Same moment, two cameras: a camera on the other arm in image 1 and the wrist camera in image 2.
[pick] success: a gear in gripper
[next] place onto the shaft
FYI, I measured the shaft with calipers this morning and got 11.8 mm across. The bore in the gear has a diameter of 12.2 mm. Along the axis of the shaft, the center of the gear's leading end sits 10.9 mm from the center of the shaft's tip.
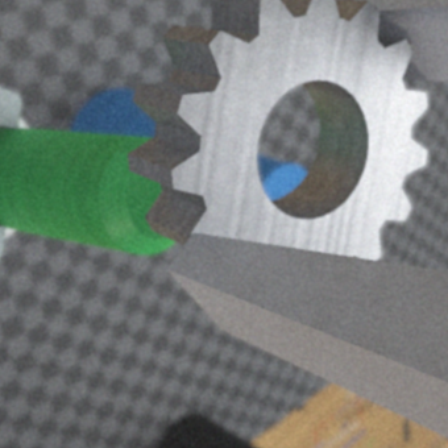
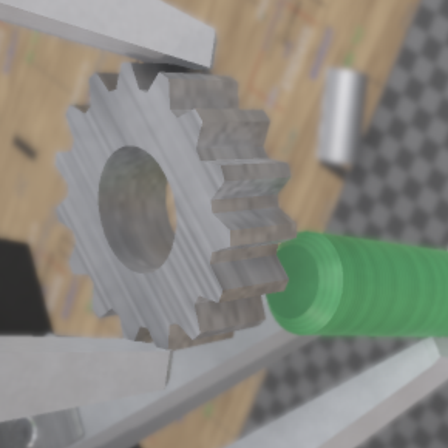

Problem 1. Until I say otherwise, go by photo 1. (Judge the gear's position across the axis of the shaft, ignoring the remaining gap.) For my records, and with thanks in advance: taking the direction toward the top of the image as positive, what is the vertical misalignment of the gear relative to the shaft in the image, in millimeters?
+6.7 mm
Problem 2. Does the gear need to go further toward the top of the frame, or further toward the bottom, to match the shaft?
Further toward the bottom
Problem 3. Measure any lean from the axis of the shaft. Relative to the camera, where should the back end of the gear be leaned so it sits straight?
Away from the camera
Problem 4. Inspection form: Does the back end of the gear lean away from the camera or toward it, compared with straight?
The back end leans 10° toward the camera.
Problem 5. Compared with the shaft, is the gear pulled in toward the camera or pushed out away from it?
Pushed out
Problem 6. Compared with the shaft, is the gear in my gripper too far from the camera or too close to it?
It's too far from the camera.
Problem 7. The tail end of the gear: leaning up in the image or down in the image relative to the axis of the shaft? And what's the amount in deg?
Down, 7 degrees
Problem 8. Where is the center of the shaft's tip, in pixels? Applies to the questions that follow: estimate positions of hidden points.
[161, 198]
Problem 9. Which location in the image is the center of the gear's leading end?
[267, 137]
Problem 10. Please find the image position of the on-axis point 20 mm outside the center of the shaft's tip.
[315, 218]
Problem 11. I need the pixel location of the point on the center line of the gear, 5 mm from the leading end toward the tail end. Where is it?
[299, 146]
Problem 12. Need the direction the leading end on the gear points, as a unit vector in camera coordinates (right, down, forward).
[-0.68, -0.24, 0.70]
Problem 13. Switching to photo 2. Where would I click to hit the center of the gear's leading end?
[204, 204]
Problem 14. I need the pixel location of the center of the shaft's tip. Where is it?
[291, 281]
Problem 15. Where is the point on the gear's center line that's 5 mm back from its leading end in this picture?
[158, 208]
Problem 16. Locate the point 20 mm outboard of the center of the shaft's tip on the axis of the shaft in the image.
[126, 268]
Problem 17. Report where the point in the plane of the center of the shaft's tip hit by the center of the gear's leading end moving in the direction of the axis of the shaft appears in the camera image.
[286, 217]
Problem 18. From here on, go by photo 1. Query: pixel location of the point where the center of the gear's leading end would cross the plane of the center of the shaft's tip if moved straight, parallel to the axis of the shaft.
[189, 132]
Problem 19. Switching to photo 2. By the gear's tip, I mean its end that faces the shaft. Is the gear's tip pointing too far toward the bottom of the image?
No
